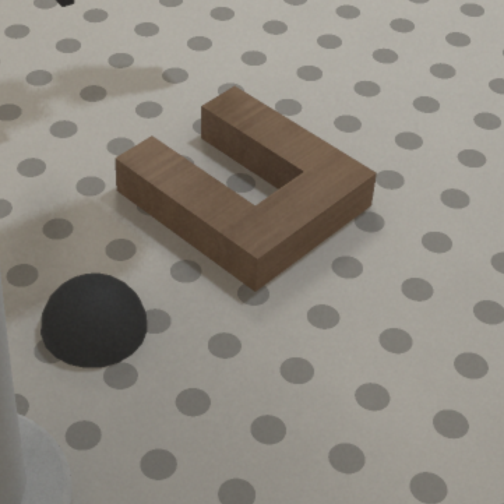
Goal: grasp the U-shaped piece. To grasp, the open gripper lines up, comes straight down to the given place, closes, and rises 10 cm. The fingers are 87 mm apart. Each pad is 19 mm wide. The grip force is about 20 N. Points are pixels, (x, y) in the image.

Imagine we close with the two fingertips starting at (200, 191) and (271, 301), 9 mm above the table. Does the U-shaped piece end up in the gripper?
No
